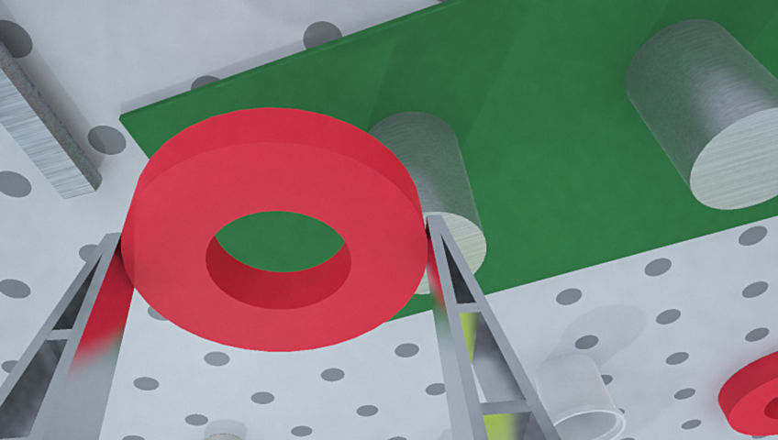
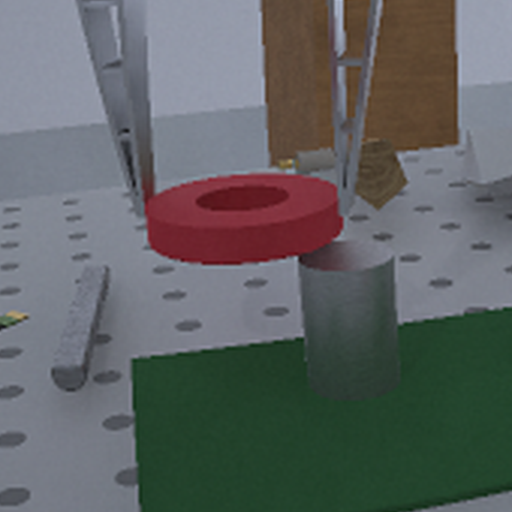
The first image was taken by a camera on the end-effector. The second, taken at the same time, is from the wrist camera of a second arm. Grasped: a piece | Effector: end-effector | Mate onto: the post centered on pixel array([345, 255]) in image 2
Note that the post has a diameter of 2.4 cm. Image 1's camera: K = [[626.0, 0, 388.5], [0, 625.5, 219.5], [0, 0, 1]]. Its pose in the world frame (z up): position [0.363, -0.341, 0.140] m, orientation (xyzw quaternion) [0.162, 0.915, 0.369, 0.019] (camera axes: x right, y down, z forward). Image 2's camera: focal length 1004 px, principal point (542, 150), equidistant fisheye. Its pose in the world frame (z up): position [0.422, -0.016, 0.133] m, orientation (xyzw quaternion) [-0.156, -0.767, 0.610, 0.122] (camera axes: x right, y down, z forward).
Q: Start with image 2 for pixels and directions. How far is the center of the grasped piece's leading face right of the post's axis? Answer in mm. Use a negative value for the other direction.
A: -25.1
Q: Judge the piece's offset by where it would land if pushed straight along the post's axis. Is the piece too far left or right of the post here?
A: left
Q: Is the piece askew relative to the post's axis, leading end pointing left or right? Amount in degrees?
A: 0 deg
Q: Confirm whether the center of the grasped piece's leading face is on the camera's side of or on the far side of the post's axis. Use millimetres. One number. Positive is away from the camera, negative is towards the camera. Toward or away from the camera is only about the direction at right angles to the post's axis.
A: 17.3
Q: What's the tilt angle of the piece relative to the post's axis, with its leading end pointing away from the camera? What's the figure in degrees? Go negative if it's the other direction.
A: 0
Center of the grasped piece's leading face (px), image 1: (281, 226)
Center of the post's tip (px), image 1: (427, 255)
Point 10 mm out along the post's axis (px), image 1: (434, 293)
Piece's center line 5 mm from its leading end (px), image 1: (280, 246)
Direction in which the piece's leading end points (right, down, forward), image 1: [-0.08, -0.68, 0.73]
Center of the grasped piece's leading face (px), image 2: (245, 232)
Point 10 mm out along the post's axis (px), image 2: (343, 216)
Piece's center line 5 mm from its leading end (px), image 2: (243, 214)
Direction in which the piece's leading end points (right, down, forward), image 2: [0.00, 0.97, 0.23]
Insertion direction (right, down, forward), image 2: [0.00, 0.97, 0.23]
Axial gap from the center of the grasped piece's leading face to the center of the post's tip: 2.3 mm
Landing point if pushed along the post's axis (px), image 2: (246, 240)
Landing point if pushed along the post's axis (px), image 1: (282, 218)
